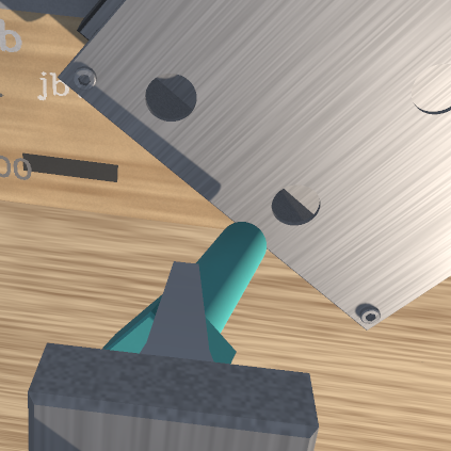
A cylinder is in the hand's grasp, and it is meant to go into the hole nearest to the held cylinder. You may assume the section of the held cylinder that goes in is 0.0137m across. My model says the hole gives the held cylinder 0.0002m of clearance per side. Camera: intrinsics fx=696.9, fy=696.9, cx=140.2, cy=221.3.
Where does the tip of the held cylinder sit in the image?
(242, 244)

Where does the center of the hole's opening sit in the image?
(295, 205)

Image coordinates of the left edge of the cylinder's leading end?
(219, 246)

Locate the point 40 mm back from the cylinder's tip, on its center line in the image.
(210, 290)

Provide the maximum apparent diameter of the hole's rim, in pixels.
49 px

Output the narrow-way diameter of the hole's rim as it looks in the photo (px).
40 px

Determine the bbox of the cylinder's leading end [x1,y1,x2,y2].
[219, 221, 266, 267]

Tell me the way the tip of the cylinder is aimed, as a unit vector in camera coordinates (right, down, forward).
[0.32, -0.24, 0.91]

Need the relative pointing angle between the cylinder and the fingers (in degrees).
16°

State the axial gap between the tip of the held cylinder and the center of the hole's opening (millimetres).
11.3 mm

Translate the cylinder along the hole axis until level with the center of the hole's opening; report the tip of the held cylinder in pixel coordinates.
(241, 223)

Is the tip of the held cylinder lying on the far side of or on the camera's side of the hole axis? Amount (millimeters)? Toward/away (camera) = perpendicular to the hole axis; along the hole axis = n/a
Far side, 4.0 mm

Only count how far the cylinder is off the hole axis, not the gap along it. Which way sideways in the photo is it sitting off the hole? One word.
left

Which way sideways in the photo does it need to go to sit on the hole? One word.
right

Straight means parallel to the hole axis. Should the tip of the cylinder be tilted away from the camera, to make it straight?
No

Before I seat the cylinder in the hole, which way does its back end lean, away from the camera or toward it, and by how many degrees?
Toward the camera, by 20 degrees.

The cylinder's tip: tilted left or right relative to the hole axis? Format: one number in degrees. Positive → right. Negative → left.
10

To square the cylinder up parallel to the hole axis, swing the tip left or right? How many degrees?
Left, 10°

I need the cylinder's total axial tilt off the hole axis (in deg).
23°
